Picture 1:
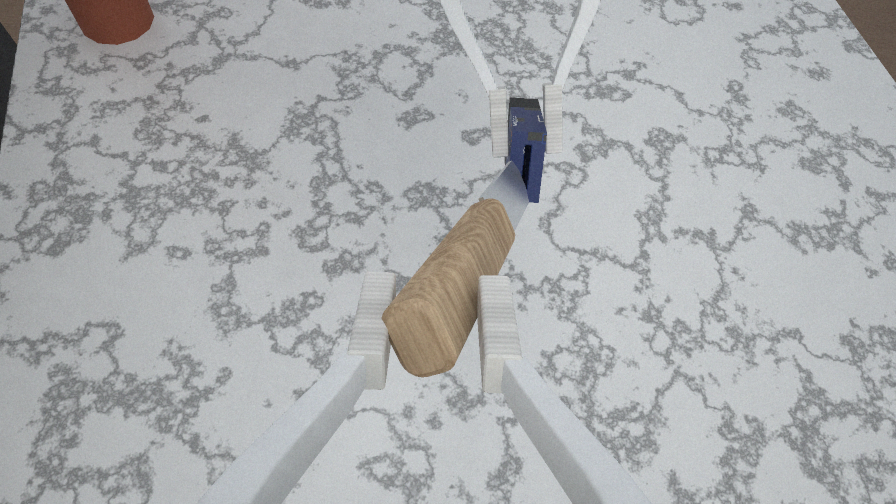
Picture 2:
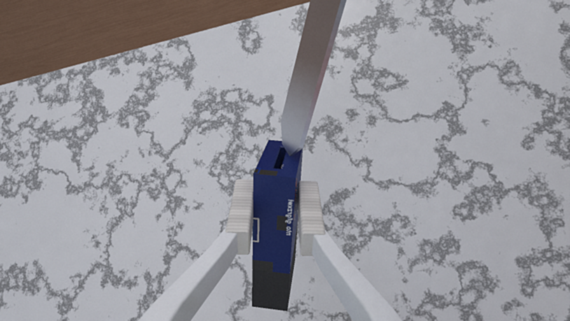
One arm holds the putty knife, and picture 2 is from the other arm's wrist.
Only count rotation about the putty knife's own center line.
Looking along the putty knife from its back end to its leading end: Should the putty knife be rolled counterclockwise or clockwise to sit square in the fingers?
clockwise

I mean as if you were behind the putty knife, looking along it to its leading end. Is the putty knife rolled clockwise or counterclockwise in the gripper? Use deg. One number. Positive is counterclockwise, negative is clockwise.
27

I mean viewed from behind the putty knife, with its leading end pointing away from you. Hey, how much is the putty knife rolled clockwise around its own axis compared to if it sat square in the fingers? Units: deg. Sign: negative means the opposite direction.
-27
